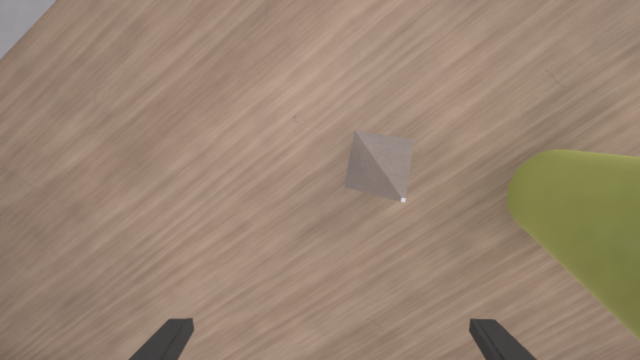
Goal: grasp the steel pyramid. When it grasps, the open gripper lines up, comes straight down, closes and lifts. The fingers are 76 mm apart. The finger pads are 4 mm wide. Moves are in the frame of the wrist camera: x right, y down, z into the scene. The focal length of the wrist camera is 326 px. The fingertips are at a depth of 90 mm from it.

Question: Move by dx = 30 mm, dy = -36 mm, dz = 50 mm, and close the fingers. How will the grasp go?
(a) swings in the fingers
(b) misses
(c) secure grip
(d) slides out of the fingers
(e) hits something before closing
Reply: c

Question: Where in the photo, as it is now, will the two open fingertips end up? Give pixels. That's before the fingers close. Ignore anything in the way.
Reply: [307, 188] and [484, 187]

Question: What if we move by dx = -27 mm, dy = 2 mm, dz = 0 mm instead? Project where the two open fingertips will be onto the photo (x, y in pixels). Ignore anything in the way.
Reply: [96, 330] and [369, 331]
